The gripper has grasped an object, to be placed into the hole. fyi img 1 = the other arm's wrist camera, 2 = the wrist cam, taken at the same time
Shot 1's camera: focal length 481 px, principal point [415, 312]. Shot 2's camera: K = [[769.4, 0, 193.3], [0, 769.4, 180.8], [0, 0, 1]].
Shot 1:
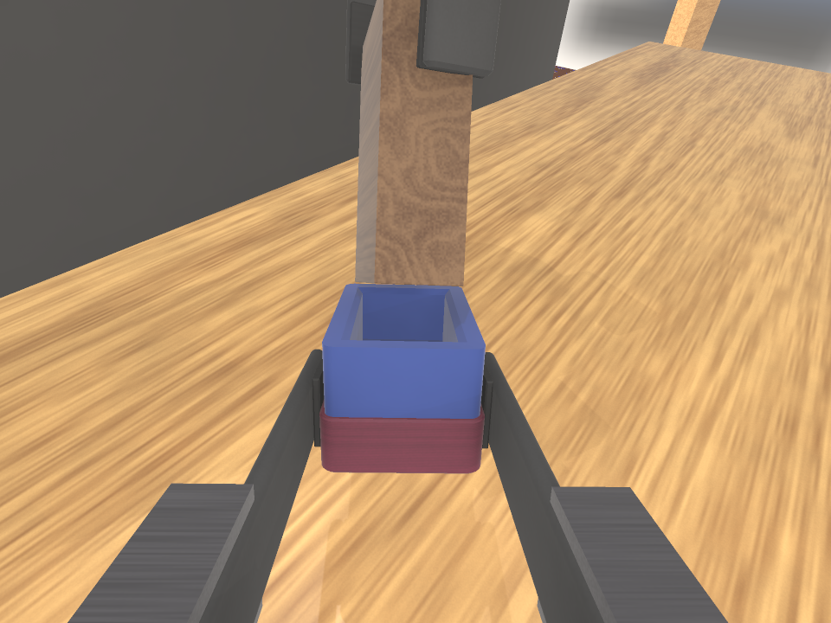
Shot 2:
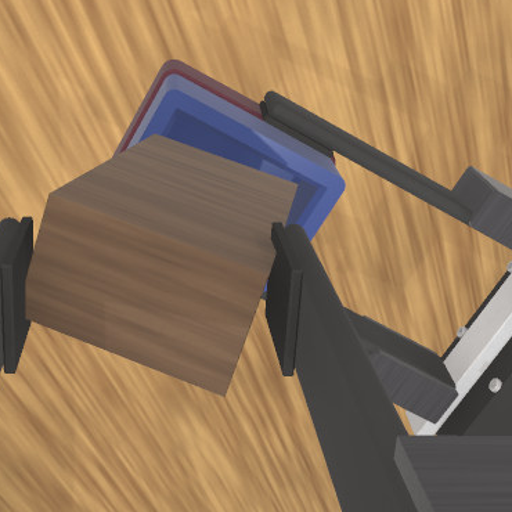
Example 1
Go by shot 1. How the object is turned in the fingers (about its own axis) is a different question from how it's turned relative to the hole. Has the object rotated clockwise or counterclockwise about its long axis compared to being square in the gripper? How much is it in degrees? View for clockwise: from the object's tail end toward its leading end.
16° clockwise
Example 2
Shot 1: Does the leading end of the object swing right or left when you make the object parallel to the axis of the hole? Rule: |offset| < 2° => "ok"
ok
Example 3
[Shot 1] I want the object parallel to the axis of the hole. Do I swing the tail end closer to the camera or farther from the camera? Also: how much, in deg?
15° closer
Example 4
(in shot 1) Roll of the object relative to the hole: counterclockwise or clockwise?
counterclockwise
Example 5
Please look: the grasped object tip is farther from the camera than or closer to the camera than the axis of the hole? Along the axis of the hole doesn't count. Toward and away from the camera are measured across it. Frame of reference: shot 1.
farther
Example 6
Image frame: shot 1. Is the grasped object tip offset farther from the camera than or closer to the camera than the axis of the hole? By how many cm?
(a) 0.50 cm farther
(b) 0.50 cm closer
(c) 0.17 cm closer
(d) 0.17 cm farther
a
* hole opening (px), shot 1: [404, 310]
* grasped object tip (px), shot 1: [403, 284]
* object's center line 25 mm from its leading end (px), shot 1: [405, 212]
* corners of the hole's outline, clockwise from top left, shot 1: [362, 288], [445, 290], [459, 339], [348, 337]
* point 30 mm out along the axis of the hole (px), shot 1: [406, 223]
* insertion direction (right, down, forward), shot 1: [-0.03, 0.95, 0.32]
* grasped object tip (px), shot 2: [212, 199]
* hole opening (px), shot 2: [224, 196]
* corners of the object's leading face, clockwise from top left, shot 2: [155, 133], [298, 184], [268, 266], [130, 214]
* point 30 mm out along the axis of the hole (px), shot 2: [231, 233]
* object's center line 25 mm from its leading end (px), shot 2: [196, 219]
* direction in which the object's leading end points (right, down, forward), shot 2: [0.19, -0.20, 0.96]
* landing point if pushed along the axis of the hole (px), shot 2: [210, 190]
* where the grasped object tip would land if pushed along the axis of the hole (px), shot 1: [402, 305]
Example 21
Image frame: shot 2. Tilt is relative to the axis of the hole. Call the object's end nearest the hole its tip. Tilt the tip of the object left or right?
Left
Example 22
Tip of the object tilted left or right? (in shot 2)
Right
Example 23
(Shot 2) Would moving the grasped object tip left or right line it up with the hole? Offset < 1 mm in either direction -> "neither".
right
